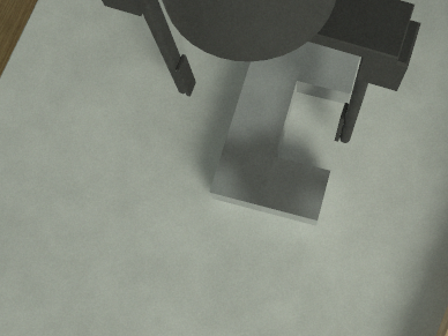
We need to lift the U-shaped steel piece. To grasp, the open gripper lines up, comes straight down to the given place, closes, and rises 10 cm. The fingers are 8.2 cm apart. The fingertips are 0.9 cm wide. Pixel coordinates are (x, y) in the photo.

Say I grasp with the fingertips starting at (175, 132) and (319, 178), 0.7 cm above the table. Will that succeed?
No.
